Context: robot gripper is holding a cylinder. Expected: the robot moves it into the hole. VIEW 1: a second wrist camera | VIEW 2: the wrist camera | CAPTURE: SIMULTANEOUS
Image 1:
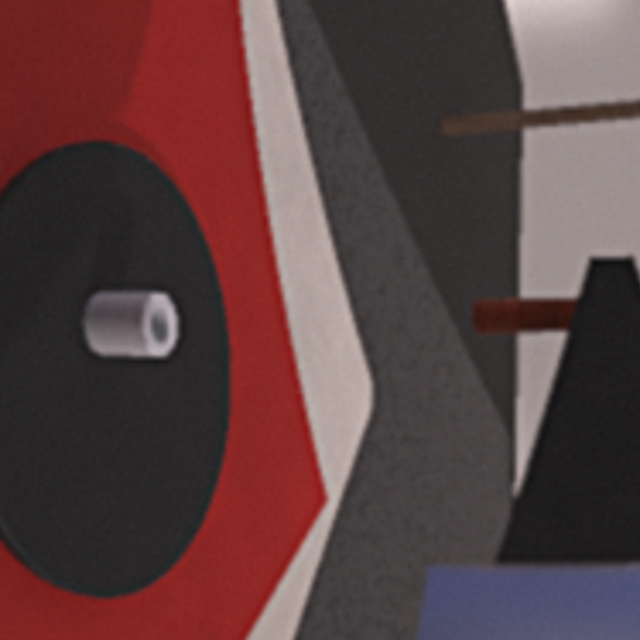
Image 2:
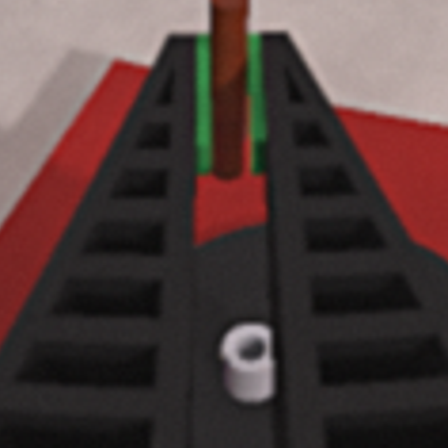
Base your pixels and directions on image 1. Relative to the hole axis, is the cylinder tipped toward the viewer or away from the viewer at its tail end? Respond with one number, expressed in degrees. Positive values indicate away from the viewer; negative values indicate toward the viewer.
1.8
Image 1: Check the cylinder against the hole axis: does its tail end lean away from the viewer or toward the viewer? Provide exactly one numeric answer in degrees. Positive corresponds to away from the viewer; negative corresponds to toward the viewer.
1.8
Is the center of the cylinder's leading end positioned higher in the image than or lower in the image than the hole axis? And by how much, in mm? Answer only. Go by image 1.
higher, 0.8 mm
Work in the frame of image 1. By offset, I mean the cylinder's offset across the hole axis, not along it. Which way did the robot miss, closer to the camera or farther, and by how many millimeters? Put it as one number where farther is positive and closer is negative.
-3.9 mm
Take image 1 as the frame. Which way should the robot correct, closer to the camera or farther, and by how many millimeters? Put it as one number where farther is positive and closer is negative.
+3.9 mm
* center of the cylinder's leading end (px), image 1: (475, 316)
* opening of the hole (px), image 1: (161, 324)
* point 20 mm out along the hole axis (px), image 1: (245, 326)
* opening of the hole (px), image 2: (250, 347)
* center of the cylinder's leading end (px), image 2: (227, 168)
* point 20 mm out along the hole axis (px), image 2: (249, 301)
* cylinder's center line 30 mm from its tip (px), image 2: (228, 38)
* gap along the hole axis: 67.3 mm
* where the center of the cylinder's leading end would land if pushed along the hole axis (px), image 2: (236, 356)
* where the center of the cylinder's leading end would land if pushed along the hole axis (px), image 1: (150, 320)
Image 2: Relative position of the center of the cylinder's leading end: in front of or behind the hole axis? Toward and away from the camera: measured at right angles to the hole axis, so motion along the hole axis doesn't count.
in front
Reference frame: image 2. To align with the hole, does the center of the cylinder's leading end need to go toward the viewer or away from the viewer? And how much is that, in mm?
away, 2.3 mm
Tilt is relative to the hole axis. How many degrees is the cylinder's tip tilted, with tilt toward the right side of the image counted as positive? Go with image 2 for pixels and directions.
-2.8°
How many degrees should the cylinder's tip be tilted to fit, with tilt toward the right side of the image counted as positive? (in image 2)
2.8°
